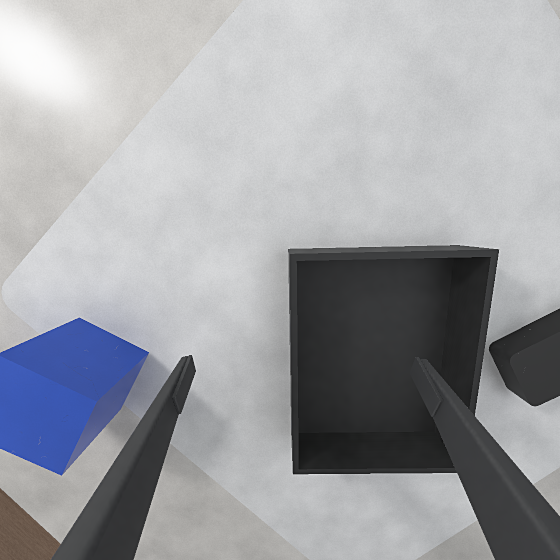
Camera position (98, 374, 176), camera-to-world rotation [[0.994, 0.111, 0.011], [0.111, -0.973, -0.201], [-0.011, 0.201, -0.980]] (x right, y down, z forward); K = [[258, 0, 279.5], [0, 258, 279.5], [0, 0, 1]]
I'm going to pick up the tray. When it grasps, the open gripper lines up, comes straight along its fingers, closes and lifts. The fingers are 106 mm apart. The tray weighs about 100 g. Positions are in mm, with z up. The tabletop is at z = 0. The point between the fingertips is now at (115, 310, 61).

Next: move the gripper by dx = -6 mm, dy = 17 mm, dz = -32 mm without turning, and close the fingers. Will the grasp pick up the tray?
Yes

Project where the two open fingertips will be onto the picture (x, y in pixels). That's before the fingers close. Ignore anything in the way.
(203, 307) and (381, 308)

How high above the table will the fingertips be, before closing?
28 mm

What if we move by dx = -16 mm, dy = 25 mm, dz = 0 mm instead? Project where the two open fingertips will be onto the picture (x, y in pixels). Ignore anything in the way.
(163, 310) and (390, 311)

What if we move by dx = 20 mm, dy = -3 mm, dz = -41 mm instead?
(246, 337) and (411, 338)

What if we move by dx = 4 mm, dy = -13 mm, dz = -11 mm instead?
(206, 374) and (403, 376)

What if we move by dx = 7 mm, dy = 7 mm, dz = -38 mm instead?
(226, 322) and (396, 323)

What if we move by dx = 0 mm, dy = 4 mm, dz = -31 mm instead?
(212, 330) and (387, 332)

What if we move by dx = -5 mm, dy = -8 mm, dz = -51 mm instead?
(212, 334) and (366, 335)

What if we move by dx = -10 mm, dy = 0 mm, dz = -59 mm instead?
(207, 318) and (356, 319)
